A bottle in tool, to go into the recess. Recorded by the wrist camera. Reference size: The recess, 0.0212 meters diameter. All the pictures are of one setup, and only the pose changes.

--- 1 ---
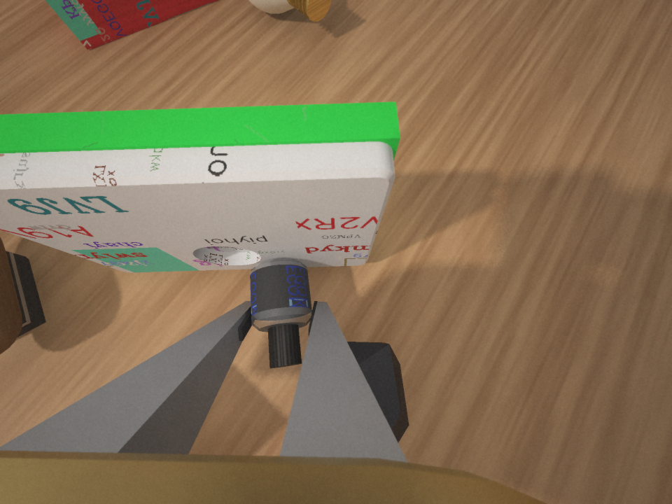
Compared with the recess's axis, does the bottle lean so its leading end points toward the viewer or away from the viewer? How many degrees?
away, 6°

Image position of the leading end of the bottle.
(278, 266)

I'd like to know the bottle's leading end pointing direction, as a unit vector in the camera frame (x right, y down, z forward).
[-0.14, -0.91, 0.38]

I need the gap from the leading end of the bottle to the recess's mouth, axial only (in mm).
1.3 mm

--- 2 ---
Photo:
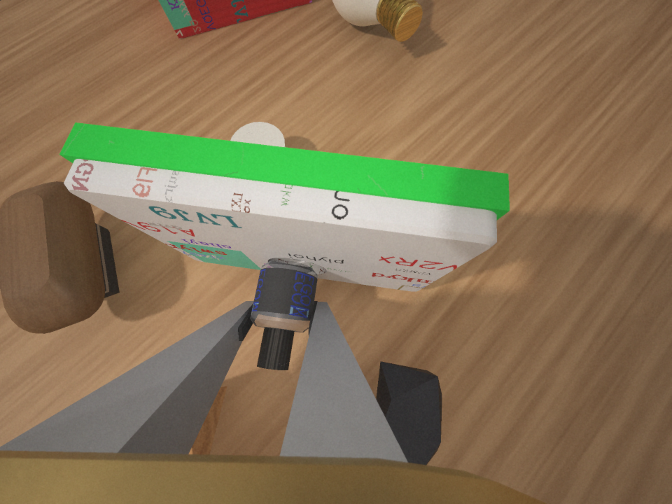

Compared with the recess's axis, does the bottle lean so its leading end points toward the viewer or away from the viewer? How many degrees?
away, 2°

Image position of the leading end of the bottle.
(290, 266)

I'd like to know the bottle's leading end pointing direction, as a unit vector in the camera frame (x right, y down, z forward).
[0.12, -0.94, 0.31]

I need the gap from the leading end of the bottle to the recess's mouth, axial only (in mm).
0.4 mm

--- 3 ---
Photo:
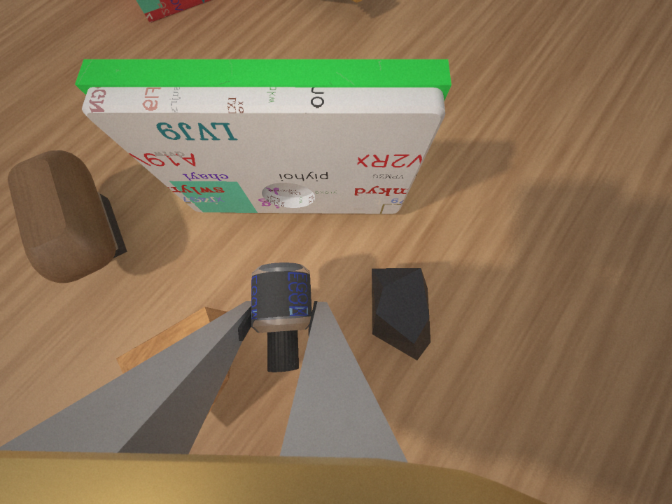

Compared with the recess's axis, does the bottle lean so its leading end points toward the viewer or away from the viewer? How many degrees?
toward, 1°

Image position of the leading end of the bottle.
(281, 267)

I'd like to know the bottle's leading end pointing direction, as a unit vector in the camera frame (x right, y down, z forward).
[-0.07, -0.96, 0.25]

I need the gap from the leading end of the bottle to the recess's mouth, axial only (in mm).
30.6 mm

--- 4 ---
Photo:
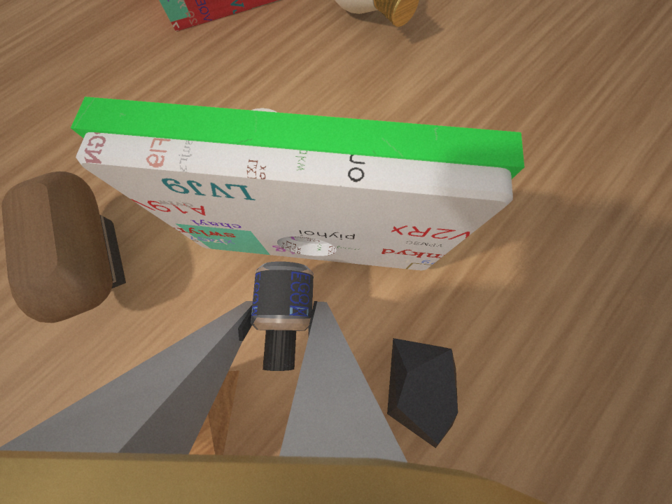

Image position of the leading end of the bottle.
(285, 267)

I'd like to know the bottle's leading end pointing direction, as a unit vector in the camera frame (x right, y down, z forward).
[0.01, -0.96, 0.29]

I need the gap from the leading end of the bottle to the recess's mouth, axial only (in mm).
7.7 mm

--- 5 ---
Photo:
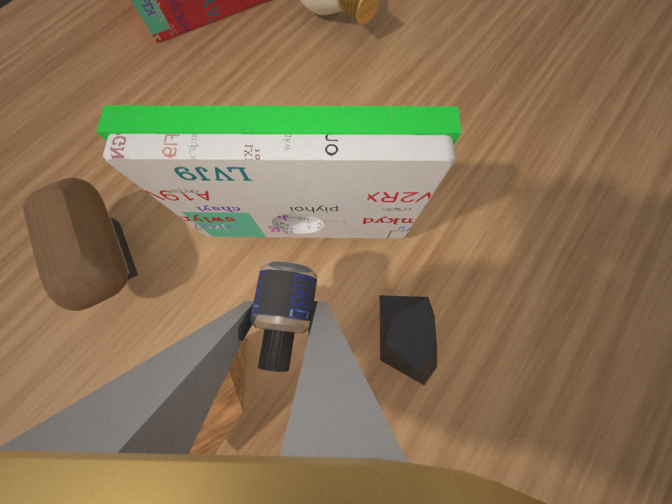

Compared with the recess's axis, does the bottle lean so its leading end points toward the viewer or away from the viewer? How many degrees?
toward, 2°

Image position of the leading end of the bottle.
(290, 267)

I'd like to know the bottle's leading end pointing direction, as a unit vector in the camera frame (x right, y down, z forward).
[0.12, -0.96, 0.27]

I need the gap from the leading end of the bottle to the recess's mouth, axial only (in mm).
20.5 mm

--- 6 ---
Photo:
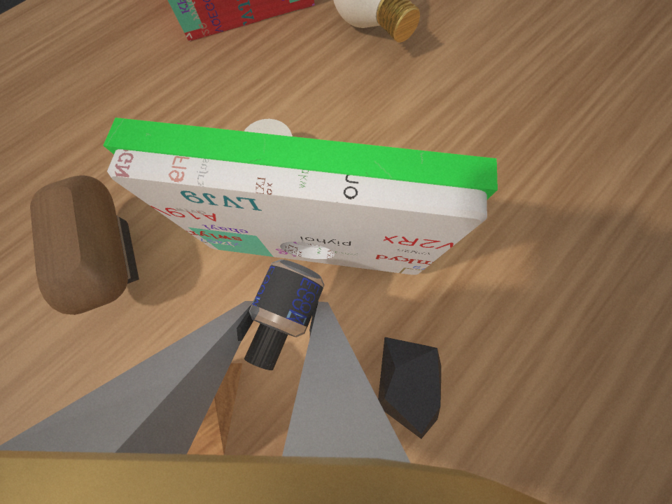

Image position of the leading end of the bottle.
(300, 269)

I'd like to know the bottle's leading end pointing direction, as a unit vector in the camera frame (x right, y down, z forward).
[0.37, -0.89, 0.27]

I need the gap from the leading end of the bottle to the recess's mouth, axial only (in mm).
9.0 mm

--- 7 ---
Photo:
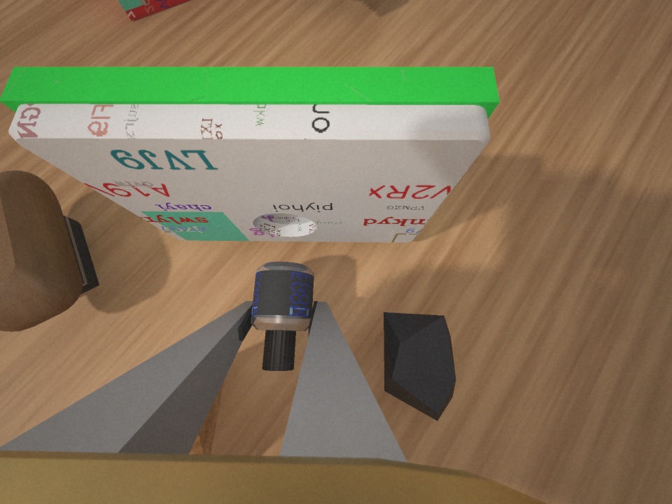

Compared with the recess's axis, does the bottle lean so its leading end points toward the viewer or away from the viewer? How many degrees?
0°

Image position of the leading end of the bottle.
(286, 267)

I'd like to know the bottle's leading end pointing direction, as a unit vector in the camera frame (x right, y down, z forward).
[0.03, -0.96, 0.28]

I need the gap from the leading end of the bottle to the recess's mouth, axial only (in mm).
12.2 mm
